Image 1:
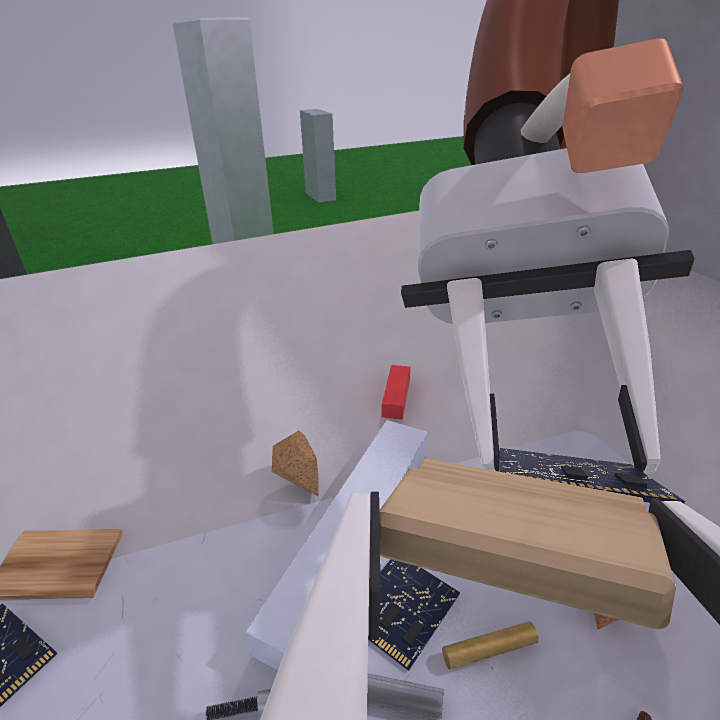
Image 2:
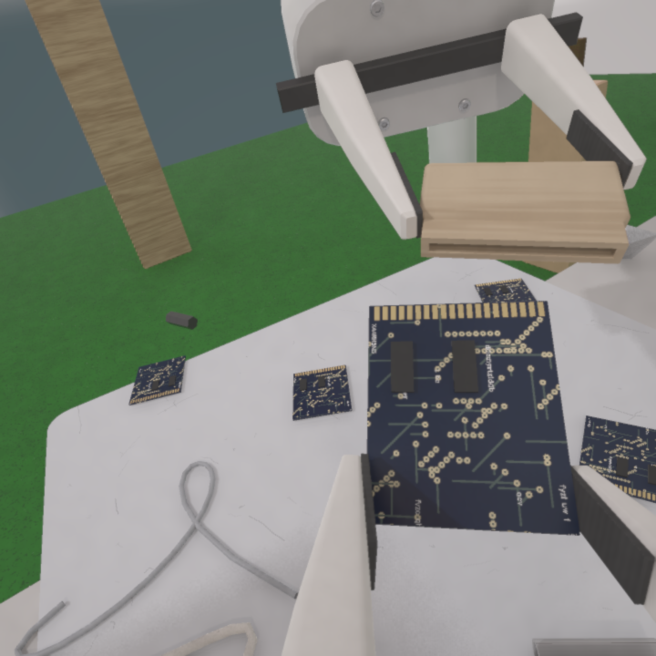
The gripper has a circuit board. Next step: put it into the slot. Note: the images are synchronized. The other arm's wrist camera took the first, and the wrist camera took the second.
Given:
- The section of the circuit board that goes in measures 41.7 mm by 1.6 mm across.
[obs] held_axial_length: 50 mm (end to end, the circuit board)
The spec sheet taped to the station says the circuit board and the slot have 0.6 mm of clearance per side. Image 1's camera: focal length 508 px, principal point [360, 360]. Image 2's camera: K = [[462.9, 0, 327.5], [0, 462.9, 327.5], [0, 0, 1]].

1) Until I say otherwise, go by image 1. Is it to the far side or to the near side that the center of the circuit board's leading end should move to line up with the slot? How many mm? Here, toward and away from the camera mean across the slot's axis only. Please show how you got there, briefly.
Image 1: leading end at [588, 490], slot at [523, 490]
Image 2: leading end at [455, 304], slot at [517, 250]
Let g be the gap along the axis, d the offset away from image 1's camera, and s the offset to the right in image 1
s ≈ 13.8 mm
In image 1 it looks 3.9 mm out along the axis: 0.45 g - 0.88 d + 0.11 s = 3.9
In image 2 it looks 11.4 mm out along the axis: 0.7 g + 0.7 d - 0.16 s = 11.4
Solving: g = 14.7 mm, d = 4.8 mm
Answer: 4.8 mm to the near side

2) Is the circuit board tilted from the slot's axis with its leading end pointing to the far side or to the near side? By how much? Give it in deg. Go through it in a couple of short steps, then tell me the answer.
Leading end at [588, 490]
50 mm back along its center line: [563, 458]
If it were straight, that would be at [585, 422]
The difference has a component of 35.8 px to the far side
At about 2.81 px/mm, that's 35.8 / 2.81 = 12.7 mm
Its rear end leans asin(12.7 / 50) = 15° that way, so its leading end points to the near side
Answer: 15 degrees to the near side

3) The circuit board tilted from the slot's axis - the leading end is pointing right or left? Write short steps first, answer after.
Leading end at [588, 490]
50 mm back along its center line: [563, 458]
If it were straight, that would be at [585, 422]
The difference has a component of 19.3 px left
At about 3.26 px/mm, that's 19.3 / 3.26 = 5.9 mm
Its rear end leans asin(5.9 / 50) = 7° that way, so its leading end points right
Answer: Right

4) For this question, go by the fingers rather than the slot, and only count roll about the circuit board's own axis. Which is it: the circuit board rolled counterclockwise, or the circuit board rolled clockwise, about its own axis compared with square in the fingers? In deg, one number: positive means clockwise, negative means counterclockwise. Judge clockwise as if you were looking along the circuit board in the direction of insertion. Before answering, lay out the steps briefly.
Across its leading end, its midline runs from [500, 478] to [683, 504]
Square in the fingers, that would run from [500, 492] to [683, 489]
So it's rolled about 10° counterclockwise
Answer: -10

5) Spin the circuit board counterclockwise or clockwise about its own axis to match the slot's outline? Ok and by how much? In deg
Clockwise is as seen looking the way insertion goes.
1 degree counterclockwise

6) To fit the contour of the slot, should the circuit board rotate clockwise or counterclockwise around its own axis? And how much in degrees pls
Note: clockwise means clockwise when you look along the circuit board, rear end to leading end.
1 degree counterclockwise
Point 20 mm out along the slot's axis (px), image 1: [531, 455]
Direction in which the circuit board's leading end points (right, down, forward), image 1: [-0.26, -0.03, -0.96]
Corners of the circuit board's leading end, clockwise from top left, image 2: [369, 305], [546, 300], [544, 303], [370, 308]
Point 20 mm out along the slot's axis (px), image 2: [520, 314]
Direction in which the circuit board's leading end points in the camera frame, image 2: [0.05, -0.93, 0.36]
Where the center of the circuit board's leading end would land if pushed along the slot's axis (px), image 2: [457, 261]
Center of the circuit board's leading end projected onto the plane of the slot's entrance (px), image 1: [589, 521]
